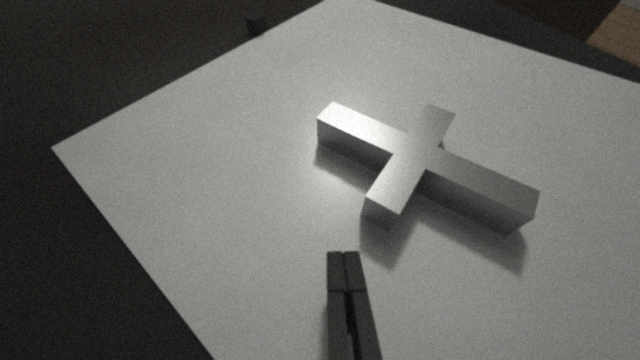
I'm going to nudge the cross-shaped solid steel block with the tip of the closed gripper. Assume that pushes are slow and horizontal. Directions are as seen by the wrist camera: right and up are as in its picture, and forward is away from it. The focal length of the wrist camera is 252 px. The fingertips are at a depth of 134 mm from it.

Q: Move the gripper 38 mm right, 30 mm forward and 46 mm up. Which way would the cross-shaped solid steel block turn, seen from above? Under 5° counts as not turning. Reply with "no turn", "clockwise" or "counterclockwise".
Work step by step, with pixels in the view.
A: The push goes from (342, 271) to (396, 185).
In the view, it goes mostly up.
The center of mass is at (410, 162).
The push's line passes through the center of mass.
Pushing up, through the center of mass, slides it with almost no turn.
Answer: no turn

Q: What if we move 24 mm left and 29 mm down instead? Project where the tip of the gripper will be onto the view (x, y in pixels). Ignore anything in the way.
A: (296, 325)

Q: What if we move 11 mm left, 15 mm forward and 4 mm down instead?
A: (321, 269)

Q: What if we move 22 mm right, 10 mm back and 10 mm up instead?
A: (389, 259)
